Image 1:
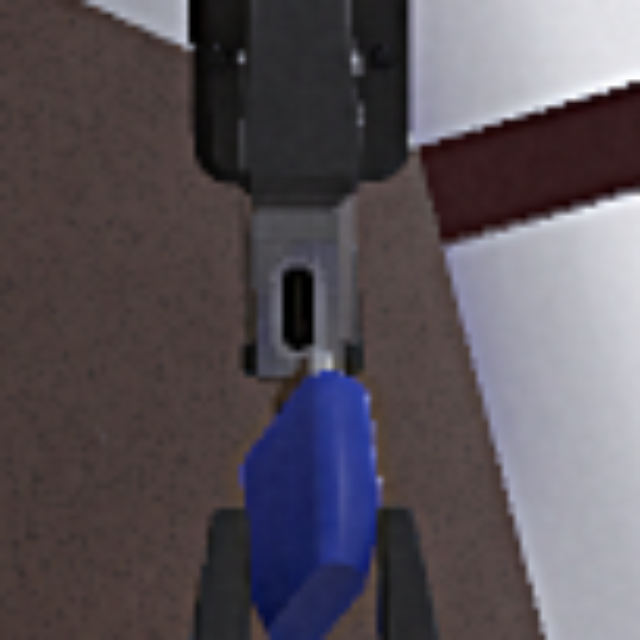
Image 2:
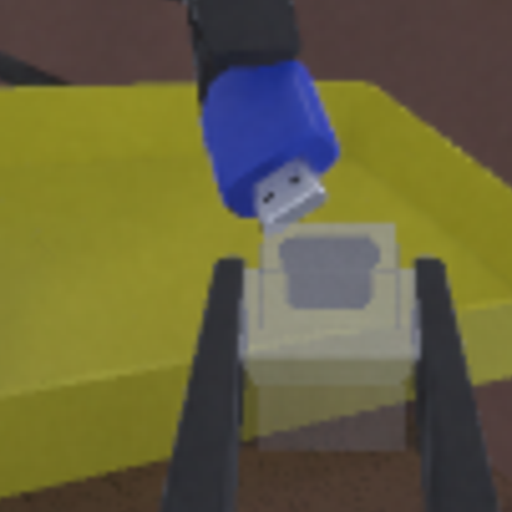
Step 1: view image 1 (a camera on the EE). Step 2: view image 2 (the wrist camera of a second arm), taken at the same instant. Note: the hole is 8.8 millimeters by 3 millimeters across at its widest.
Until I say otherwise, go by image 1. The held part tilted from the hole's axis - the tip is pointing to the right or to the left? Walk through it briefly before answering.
Tip at [301, 378]
20 mm back along its center line: [311, 533]
If it were straight, that would be at [302, 488]
The difference has a component of 9.3 px to the right
At about 12.16 px/mm, that's 9.3 / 12.16 = 0.8 mm
Its rear end leans asin(0.8 / 20) = 2° that way, so its tip points to the left
Answer: Left

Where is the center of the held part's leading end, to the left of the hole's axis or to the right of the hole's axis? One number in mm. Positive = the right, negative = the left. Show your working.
Tip at [301, 378], hole at [298, 308]
Gap along the axis ≈ 6.8 mm
Pushed straight in, it lands at [301, 346]
Its miss has a component of 2.6 px to the right
Scale that way ≈ 10.57 px/mm
Offset = 2.6 / 10.57 = 0.2 mm
Answer: +0.2

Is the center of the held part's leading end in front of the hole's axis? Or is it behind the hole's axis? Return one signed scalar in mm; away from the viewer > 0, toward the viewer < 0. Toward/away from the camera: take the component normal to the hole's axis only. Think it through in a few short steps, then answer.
Image 1: tip at [301, 378], hole at [298, 308]
Image 2: tip at [294, 214], hole at [329, 254]
Let g be the gap along the axis, d the offset away from image 1's camera, and s the offset to the right in image 1
s ≈ 0.2 mm
In image 1 it looks 6.3 mm out along the axis: 0.41 g + 0.91 d = 6.3
In image 2 it looks 4.3 mm out along the axis: 0.61 g - 0.01 d + 0.79 s = 4.3
Solving: g = 6.9 mm, d = 3.8 mm
Answer: +3.8

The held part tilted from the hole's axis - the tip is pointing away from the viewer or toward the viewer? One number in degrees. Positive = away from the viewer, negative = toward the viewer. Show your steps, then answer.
If it were straight, the held part would be seen about 26° from end-on
It's seen about 39° from end-on
Its rear end leans 39 - 26 = 13° away from the viewer, so its tip points toward the viewer
Answer: -13

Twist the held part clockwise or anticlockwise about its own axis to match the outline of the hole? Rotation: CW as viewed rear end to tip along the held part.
Anticlockwise

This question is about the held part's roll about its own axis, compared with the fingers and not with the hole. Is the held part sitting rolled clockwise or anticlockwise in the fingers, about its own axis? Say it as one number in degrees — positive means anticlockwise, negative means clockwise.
-32
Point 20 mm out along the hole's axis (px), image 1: [298, 406]
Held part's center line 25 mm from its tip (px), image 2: [252, 89]
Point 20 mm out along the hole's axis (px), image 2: [329, 147]
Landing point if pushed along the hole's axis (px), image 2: [292, 252]
